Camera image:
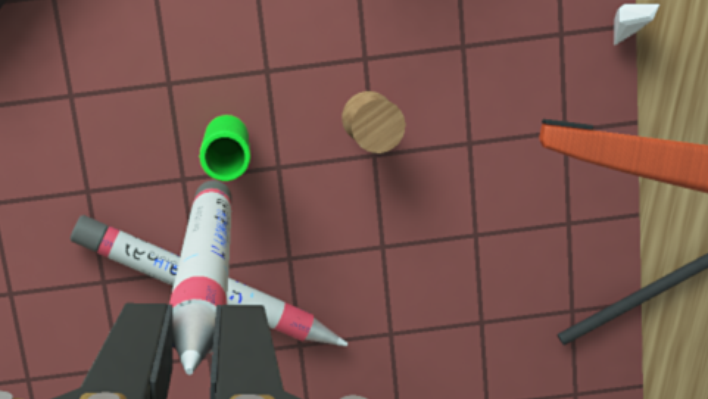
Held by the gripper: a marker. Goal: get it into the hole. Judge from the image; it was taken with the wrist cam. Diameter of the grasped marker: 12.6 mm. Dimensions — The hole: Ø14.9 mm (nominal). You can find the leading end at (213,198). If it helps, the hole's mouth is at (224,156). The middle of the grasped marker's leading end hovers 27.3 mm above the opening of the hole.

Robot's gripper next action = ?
Move the marker 3.4 mm right and 9.2 mm up in the image. Then push it straight in.
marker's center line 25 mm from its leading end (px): (210,217)
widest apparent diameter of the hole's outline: 40 px
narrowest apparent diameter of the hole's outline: 39 px
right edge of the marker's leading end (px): (229,197)
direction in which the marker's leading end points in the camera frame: [-0.03, -0.23, 0.97]
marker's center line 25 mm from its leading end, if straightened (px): (210,216)
